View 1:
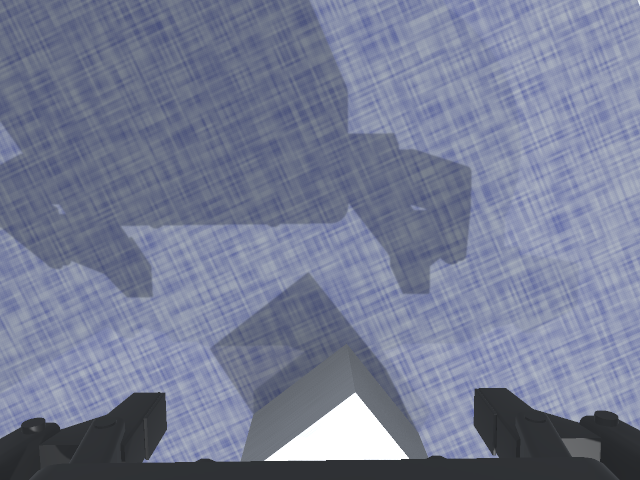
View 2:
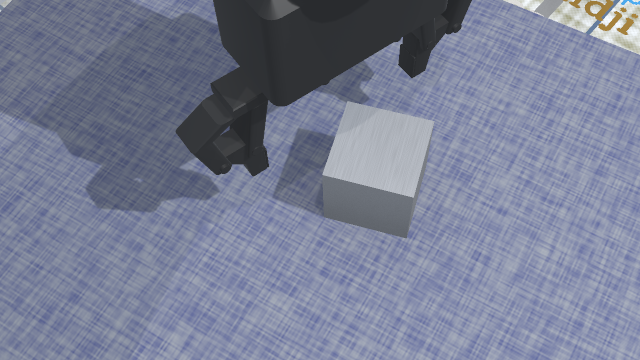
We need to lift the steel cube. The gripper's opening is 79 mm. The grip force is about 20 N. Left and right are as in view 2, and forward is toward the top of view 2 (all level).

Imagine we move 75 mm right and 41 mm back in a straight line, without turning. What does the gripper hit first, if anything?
Nothing
